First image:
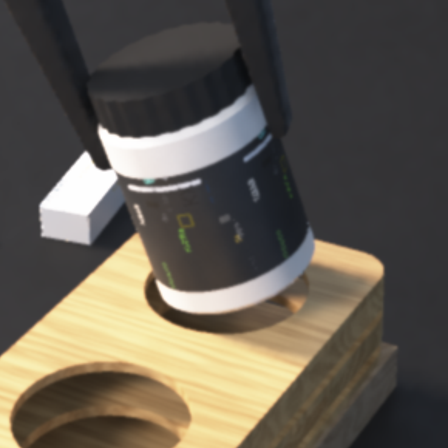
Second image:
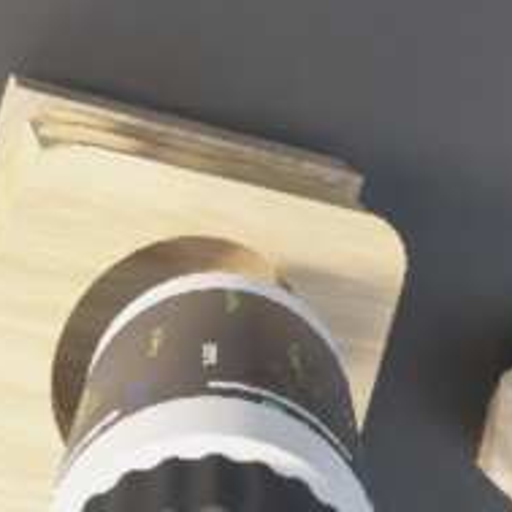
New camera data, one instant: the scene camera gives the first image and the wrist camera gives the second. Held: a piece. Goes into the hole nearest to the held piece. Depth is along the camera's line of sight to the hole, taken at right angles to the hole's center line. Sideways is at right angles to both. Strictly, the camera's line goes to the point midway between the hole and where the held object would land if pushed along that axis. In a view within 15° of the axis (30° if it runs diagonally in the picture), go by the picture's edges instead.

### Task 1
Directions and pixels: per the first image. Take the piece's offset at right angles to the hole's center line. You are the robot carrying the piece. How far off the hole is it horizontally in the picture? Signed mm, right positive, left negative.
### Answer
+4.1 mm
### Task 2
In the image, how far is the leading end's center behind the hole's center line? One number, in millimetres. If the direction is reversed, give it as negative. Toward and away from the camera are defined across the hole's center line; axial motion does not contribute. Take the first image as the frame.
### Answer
-3.6
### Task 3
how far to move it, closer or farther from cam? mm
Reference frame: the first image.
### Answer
farther, 3.6 mm
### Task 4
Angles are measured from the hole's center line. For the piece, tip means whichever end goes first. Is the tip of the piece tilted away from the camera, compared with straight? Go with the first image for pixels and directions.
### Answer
No
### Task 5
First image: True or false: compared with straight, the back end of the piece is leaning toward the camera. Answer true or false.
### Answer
false
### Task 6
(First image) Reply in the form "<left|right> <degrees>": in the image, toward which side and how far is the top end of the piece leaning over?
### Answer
left 16
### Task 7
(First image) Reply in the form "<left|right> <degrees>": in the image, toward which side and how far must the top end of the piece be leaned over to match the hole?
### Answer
right 16
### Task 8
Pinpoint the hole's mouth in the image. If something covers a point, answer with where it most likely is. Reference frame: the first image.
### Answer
[226, 286]
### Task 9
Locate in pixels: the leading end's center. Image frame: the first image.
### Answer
[239, 270]
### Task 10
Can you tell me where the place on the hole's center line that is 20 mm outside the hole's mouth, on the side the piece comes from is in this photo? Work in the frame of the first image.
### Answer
[224, 231]
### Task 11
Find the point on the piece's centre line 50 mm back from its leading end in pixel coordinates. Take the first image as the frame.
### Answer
[188, 129]
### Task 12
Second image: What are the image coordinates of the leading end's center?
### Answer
[218, 399]
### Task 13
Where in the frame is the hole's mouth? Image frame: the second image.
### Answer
[183, 368]
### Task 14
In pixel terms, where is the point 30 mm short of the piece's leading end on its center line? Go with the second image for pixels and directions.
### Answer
[213, 493]
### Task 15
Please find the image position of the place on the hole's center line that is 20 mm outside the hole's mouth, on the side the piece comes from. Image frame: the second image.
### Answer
[210, 419]
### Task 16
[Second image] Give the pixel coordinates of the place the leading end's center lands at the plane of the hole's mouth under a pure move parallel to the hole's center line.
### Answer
[207, 379]
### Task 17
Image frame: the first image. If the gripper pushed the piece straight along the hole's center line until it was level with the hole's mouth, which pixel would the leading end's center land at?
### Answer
[239, 292]
